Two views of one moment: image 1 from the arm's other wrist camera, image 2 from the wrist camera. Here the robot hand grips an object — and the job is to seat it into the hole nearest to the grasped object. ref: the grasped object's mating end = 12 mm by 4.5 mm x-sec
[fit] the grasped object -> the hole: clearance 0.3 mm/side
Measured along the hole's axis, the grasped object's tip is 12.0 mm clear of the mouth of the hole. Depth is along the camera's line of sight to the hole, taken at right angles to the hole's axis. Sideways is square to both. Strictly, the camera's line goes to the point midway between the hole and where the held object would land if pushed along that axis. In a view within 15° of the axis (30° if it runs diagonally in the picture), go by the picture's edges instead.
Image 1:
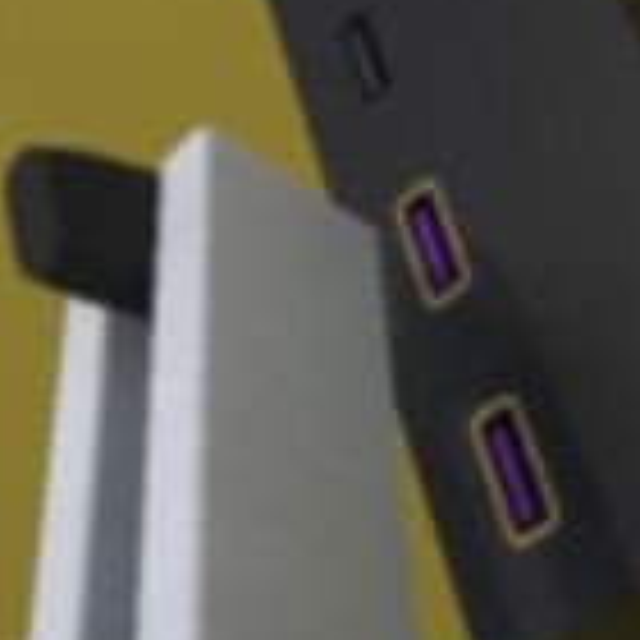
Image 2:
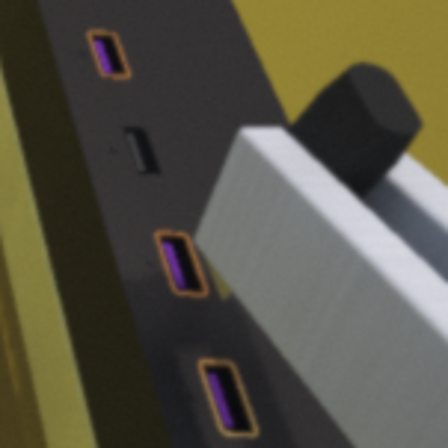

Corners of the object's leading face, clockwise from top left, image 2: (197, 242), (222, 242), (248, 302), (222, 302)
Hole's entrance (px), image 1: (431, 242)
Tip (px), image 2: (222, 271)
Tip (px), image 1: (377, 300)
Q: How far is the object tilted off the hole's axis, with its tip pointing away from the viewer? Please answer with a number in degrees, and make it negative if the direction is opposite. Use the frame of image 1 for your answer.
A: 0
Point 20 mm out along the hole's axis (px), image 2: (234, 201)
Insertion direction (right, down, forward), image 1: [0.76, 0.31, 0.58]
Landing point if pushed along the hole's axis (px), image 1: (451, 319)
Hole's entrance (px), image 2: (180, 263)
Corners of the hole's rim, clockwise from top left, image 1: (399, 207), (430, 183), (466, 279), (433, 303)
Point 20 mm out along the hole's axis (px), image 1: (307, 205)
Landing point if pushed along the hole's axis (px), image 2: (190, 306)
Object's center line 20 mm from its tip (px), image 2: (284, 204)
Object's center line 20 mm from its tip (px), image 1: (238, 264)
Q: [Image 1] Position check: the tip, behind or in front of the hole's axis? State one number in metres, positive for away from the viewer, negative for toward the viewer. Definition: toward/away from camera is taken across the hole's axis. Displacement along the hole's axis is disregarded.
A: -0.0054
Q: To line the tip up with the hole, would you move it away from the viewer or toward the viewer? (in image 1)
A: Away
